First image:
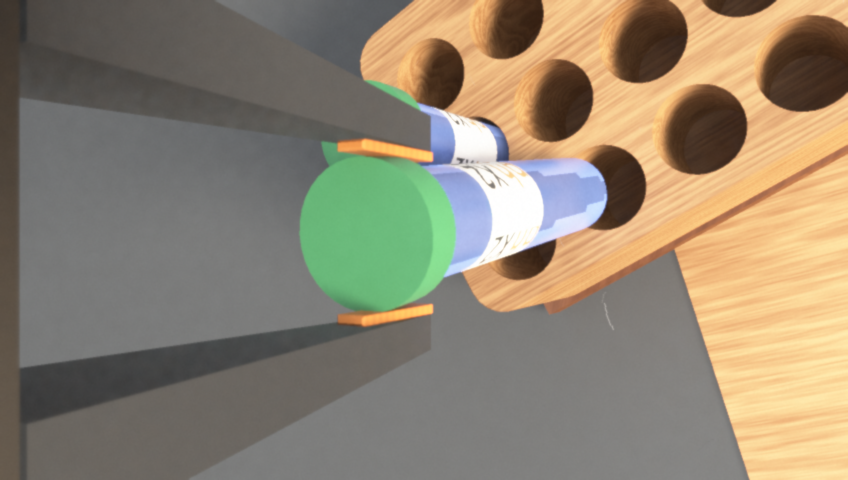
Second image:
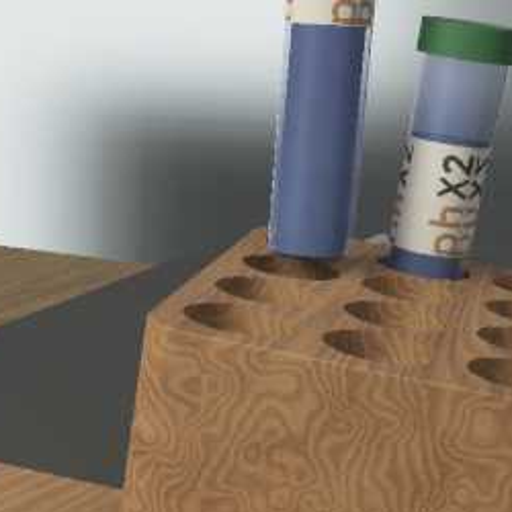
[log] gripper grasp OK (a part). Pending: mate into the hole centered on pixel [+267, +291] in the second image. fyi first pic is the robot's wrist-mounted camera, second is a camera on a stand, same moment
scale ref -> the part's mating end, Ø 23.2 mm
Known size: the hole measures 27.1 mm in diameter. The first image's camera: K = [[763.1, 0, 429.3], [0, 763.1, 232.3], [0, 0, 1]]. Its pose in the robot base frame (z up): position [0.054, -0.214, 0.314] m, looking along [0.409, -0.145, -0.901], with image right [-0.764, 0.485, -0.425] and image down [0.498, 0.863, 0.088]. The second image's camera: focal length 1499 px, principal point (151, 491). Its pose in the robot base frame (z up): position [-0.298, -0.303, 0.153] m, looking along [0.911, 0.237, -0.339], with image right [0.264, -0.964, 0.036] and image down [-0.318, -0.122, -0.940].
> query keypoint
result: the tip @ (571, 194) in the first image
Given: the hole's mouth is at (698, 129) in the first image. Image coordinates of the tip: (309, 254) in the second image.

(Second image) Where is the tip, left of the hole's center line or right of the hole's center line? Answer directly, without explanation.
Right

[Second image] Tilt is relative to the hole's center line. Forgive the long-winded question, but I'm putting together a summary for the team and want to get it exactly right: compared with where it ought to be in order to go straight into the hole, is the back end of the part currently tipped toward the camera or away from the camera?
Away

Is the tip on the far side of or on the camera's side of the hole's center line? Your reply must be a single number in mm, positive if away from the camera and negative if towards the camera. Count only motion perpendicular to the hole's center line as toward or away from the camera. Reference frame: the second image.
41

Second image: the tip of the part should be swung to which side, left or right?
left
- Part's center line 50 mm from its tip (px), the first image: (513, 205)
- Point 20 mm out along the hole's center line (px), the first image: (686, 120)
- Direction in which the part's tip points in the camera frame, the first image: [0.46, -0.10, 0.88]
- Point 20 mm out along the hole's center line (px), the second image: (280, 212)
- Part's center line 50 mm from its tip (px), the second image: (325, 66)
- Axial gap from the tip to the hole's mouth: 3 mm
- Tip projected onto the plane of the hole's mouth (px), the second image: (307, 263)
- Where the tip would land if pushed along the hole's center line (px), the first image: (573, 194)

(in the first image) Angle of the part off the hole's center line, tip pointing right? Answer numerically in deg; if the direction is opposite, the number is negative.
0
